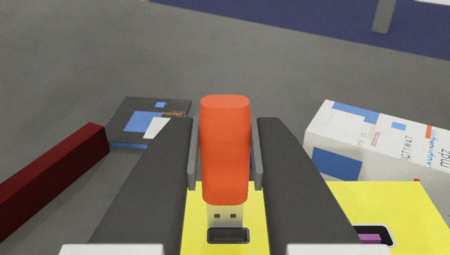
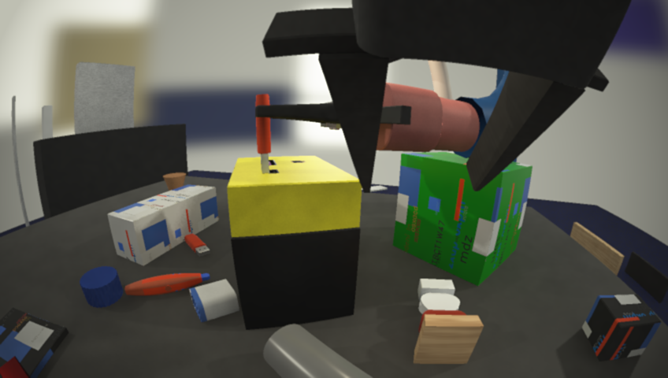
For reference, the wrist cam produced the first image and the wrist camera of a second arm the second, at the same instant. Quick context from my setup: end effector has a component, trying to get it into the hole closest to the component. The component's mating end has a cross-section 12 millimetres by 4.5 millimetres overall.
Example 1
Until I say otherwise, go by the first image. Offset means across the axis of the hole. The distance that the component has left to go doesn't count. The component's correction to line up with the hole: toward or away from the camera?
Toward
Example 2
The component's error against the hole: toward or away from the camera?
Away
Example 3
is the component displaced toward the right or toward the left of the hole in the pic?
toward the left
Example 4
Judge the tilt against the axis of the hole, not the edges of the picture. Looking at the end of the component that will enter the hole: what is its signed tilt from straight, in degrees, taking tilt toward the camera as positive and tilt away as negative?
2°
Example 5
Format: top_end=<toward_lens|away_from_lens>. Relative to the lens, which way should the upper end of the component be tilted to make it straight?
top_end=toward_lens
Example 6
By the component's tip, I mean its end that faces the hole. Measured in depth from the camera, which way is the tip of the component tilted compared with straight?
Toward the camera
